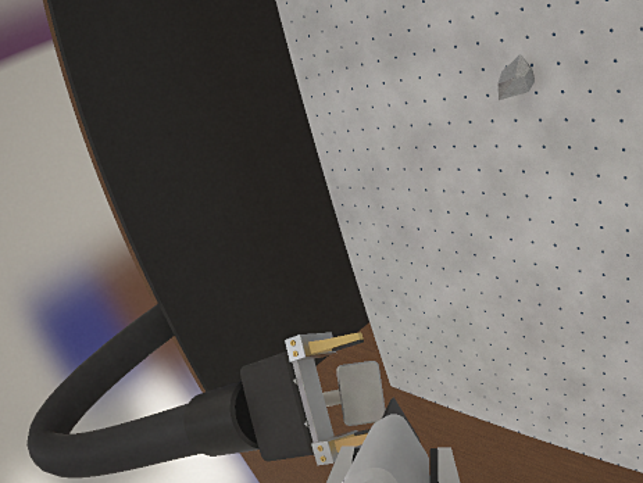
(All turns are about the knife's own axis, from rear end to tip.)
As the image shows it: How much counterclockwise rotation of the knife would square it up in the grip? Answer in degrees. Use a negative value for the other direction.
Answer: -31
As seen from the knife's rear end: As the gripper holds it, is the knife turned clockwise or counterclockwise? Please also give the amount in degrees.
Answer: 31 degrees counterclockwise
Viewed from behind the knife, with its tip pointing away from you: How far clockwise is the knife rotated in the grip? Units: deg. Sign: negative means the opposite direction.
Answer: -31
